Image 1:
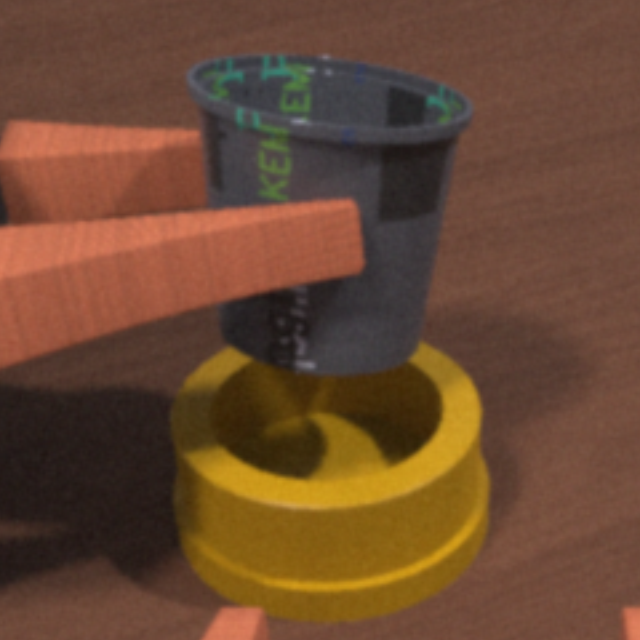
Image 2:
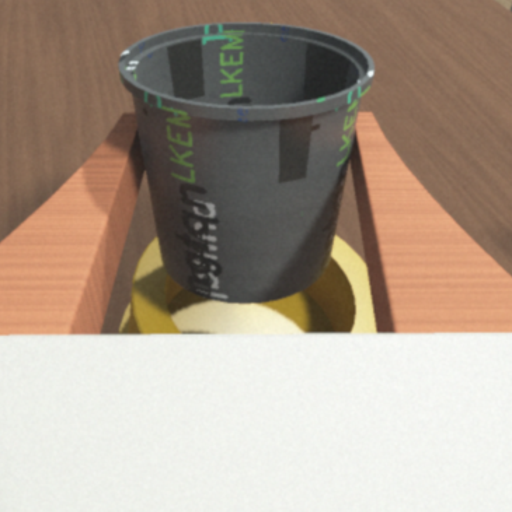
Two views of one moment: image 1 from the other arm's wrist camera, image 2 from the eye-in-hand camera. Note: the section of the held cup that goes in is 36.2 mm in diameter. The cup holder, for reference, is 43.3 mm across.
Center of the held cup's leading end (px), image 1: (320, 332)
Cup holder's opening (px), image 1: (327, 407)
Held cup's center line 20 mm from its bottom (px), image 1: (326, 223)
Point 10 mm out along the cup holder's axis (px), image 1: (324, 362)
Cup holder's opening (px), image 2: (262, 289)
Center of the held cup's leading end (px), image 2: (246, 244)
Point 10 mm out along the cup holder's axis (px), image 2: (270, 257)
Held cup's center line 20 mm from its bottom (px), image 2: (247, 162)
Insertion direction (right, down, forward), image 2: [-0.19, 0.83, 0.52]
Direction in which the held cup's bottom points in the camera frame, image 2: [-0.03, 0.91, 0.42]
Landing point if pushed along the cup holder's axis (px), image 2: (237, 285)
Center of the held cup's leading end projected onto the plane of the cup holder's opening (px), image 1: (325, 390)
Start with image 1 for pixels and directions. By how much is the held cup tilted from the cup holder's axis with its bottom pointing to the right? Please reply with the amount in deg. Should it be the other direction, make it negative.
-6.7
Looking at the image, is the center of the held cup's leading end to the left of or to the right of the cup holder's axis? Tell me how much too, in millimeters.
0 mm
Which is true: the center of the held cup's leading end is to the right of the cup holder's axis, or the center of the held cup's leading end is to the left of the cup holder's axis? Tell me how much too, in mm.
0 mm
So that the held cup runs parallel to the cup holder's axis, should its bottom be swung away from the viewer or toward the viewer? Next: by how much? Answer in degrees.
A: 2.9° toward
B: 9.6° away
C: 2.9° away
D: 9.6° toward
B
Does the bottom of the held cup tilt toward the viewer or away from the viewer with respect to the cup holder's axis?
Toward
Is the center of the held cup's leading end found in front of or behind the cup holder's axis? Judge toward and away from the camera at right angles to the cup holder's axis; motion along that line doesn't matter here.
Behind
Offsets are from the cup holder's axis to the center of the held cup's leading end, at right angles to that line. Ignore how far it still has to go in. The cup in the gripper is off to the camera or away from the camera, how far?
Away from the camera, 6 mm.
